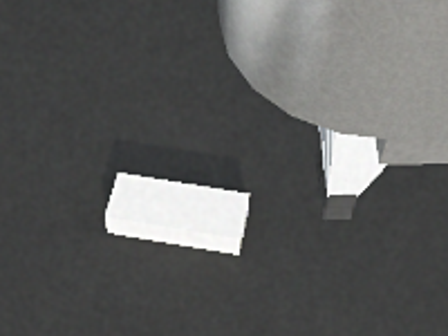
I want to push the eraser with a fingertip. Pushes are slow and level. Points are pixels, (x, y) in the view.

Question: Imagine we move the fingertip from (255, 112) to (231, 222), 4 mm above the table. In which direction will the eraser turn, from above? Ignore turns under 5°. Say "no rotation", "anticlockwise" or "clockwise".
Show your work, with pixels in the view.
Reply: In the view, it goes mostly down.
The center of mass is at (178, 213).
The push's line passes right of the center of mass.
Pushing down, right of the center of mass, turns it clockwise.
Answer: clockwise
